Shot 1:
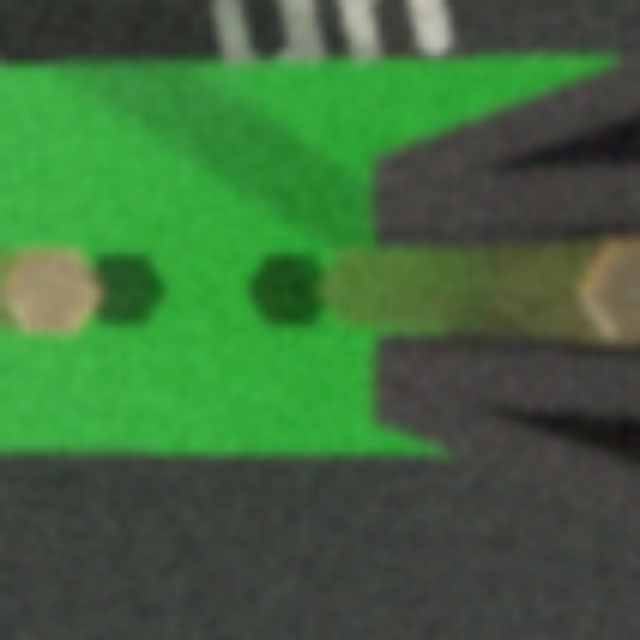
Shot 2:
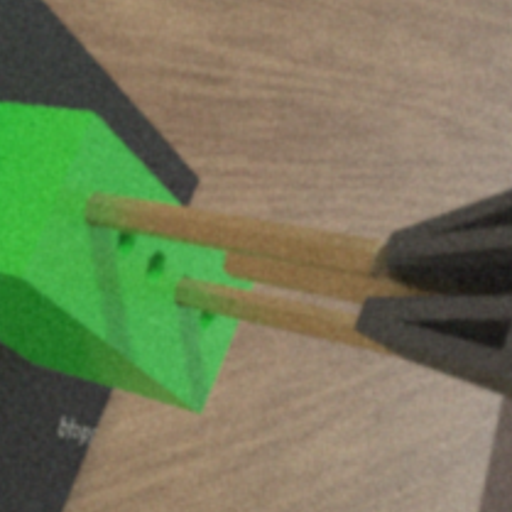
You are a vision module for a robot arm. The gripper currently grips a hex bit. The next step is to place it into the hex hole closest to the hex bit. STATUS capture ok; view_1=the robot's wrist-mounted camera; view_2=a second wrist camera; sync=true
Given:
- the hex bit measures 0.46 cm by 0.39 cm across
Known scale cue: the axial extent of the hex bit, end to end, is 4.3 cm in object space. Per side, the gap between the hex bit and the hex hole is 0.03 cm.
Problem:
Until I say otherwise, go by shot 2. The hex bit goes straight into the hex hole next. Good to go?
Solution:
Yes. It's lined up and straight, so push it straight in.

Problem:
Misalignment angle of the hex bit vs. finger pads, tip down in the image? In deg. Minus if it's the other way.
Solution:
0

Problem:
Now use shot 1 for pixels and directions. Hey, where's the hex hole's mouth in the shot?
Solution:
[290, 289]

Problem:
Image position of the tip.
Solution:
[361, 287]

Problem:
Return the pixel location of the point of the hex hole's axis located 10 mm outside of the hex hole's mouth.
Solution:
[332, 289]

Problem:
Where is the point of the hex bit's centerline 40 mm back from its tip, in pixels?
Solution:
[617, 291]

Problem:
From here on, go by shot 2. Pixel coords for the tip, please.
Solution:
[230, 260]

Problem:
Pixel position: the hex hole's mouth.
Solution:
[127, 239]

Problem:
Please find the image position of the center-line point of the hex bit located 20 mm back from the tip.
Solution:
[388, 291]

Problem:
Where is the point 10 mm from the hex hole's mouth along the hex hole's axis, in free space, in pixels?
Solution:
[191, 251]

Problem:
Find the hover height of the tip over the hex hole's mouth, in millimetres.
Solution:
15.8 mm

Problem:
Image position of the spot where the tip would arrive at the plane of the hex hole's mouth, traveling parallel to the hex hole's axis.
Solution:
[126, 239]

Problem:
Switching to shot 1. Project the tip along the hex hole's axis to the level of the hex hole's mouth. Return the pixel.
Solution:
[292, 287]
